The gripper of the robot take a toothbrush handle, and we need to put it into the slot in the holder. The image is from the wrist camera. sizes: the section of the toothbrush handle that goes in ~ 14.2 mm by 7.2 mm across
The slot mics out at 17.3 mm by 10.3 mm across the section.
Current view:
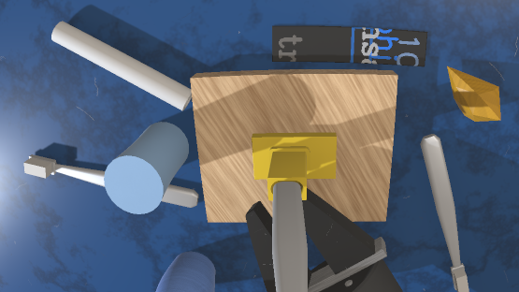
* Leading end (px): (286, 185)
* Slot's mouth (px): (287, 189)
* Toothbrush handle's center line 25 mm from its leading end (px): (287, 208)
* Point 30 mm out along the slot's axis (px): (284, 219)
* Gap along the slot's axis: 0.4 mm
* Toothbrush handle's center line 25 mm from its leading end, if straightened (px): (284, 209)
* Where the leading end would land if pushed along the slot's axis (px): (286, 184)
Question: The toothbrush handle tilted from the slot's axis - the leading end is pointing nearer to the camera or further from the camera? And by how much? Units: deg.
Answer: 1 deg further
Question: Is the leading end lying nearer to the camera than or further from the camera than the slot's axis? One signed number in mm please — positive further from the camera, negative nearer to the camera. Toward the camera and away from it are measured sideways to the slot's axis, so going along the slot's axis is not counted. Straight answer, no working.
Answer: -2.6
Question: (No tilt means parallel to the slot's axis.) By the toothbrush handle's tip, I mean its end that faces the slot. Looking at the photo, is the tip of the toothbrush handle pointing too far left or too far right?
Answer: It's pointing too far left.
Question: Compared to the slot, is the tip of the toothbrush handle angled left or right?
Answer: Left.
